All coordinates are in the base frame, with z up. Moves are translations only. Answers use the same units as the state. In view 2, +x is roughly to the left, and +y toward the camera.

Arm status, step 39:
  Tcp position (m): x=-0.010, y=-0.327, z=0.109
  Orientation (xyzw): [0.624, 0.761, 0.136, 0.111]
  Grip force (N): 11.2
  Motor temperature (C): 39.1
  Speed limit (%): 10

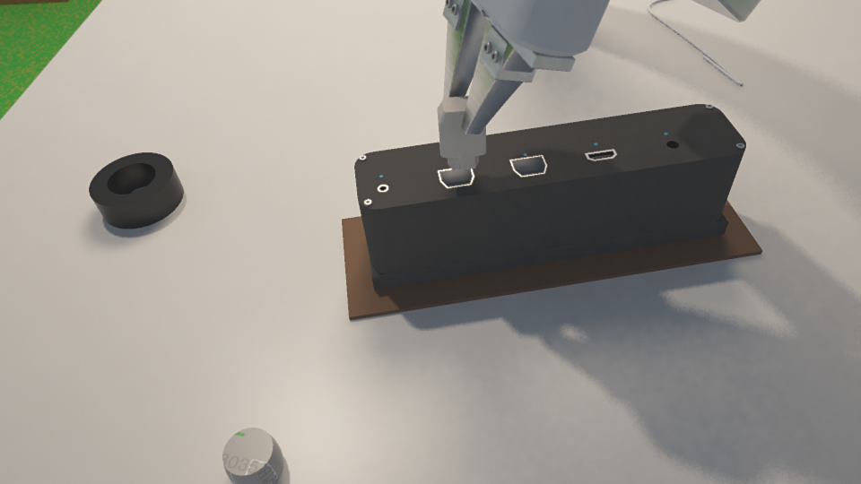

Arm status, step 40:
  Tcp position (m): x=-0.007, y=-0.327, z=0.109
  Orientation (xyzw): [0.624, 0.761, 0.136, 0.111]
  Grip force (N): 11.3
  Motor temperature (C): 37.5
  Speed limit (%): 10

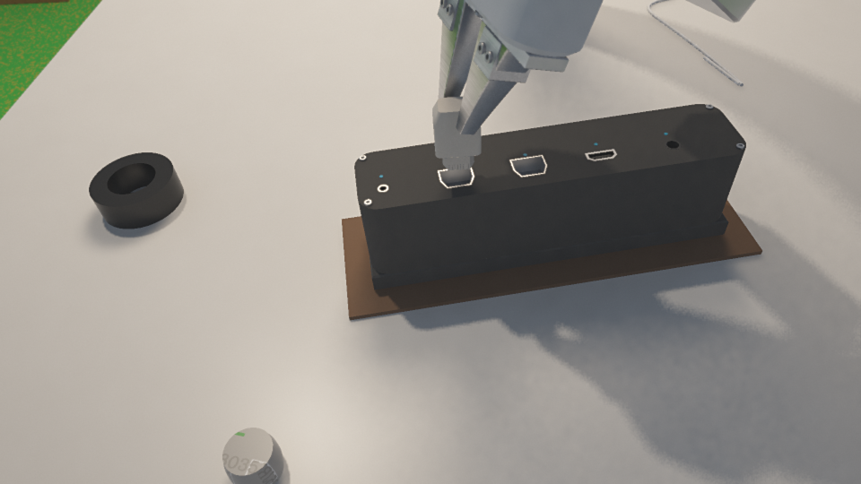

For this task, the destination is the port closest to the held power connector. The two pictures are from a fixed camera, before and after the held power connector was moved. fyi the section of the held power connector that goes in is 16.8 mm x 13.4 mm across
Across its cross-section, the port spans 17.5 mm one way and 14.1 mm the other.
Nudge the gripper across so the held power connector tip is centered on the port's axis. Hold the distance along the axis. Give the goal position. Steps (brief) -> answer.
Now at x=-0.007, y=-0.327, z=0.109
Move by x=0.001, y=-0.001, z=0.000
x: -0.007 + 0.001 = -0.006
y: -0.327 - 0.001 = -0.328
z: 0.109 + 0.000 = 0.109
So: x=-0.006, y=-0.328, z=0.109
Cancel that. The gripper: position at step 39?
x=-0.010, y=-0.327, z=0.109
